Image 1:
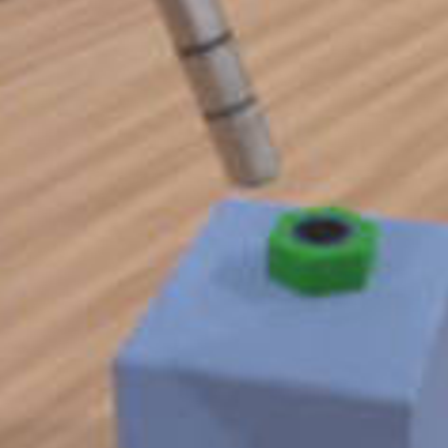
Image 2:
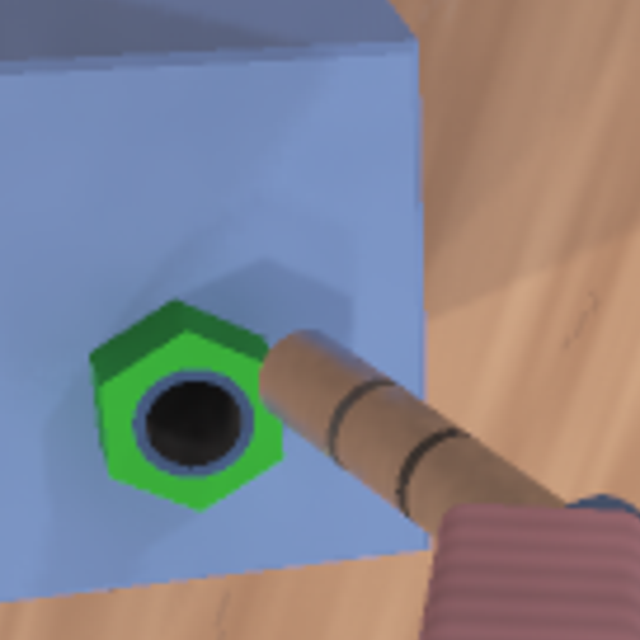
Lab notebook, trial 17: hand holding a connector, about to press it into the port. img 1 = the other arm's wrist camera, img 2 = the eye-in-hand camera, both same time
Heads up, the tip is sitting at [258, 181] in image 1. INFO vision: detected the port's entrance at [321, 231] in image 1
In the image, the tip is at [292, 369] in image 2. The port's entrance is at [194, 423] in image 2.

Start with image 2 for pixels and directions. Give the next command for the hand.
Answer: Swing the connector's rear end 20° left and 9° closer to the camera, pivoting on its tip. Move the connector 7 mm left and 6 mm farther from the camera. Then guide it straight in.

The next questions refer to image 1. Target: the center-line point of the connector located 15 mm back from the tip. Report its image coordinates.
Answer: [209, 58]

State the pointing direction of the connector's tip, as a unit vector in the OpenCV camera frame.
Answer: [0.32, 0.88, 0.37]

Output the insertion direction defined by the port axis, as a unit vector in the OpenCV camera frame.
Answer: [-0.03, 0.87, 0.49]

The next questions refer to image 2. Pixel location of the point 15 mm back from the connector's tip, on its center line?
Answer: [426, 466]

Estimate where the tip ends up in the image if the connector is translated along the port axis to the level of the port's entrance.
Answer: [263, 306]

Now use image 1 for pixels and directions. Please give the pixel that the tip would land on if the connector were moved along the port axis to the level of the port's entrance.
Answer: [259, 258]

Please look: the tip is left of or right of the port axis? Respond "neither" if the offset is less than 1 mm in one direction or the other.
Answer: Left

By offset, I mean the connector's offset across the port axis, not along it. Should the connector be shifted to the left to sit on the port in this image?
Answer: No
